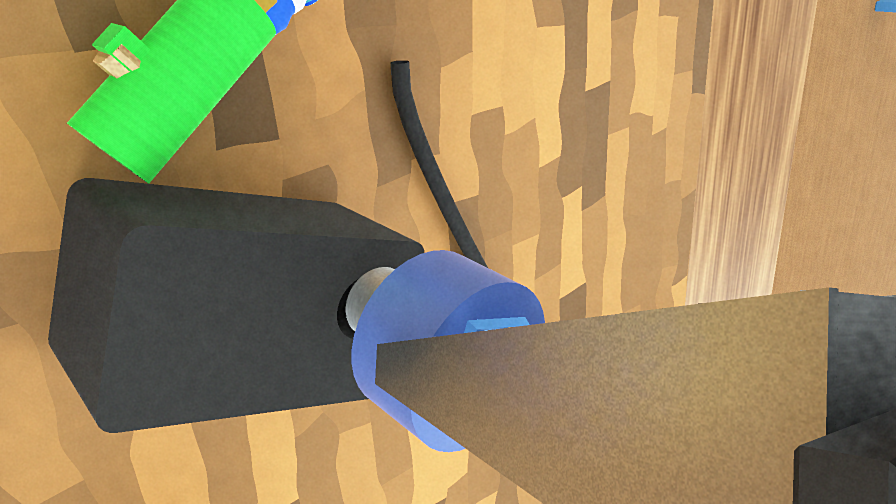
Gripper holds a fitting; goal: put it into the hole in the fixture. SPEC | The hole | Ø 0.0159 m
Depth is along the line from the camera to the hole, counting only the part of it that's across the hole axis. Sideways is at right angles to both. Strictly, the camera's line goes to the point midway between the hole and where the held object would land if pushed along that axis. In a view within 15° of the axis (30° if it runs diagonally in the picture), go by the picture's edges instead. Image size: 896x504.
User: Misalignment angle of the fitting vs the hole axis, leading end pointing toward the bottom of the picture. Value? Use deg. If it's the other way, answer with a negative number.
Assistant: 0
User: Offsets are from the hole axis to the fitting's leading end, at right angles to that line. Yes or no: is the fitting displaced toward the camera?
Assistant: Yes
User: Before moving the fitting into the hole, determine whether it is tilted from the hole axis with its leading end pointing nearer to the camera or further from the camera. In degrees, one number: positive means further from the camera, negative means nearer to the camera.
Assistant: -2
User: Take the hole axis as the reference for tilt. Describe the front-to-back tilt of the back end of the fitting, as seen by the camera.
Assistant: Leaning away from the camera
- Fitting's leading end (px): [374, 300]
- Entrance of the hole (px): [367, 307]
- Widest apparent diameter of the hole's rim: 70 px
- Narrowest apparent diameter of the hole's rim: 52 px
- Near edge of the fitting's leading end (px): [353, 286]
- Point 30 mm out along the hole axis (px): [452, 362]
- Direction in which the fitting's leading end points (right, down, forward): [-0.66, -0.33, 0.68]
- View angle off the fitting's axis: 44°
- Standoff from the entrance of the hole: 7.2 mm
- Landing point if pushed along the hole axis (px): [356, 288]
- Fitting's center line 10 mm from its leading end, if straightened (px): [402, 317]
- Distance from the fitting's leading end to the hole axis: 6.1 mm
